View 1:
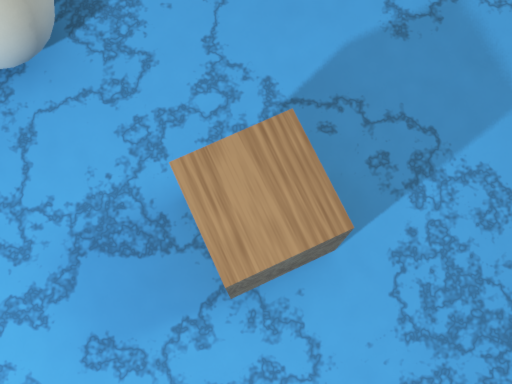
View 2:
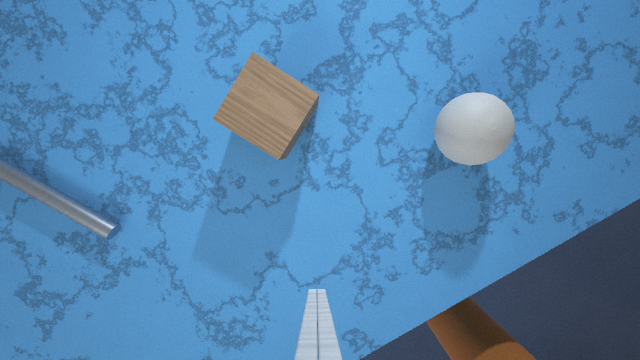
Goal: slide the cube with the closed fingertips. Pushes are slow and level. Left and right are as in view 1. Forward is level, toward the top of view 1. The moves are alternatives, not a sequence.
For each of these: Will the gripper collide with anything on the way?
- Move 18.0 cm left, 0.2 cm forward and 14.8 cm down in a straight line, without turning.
Yes.
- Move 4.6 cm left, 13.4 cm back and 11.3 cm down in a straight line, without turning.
Yes.
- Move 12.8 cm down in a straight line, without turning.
No.
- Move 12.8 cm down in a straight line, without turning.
No.
